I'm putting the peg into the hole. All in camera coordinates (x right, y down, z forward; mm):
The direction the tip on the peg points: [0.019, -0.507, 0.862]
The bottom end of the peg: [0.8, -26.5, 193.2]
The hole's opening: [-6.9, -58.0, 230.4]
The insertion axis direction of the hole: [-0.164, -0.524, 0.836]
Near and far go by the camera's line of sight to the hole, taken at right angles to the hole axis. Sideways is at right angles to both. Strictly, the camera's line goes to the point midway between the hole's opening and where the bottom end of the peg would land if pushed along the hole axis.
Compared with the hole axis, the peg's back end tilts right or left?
left
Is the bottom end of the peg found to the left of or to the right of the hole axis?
left
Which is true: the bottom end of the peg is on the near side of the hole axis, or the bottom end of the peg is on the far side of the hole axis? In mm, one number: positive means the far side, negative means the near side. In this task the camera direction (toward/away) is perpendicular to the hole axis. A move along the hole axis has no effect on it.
6.3
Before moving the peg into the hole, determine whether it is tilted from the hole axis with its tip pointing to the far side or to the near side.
far side
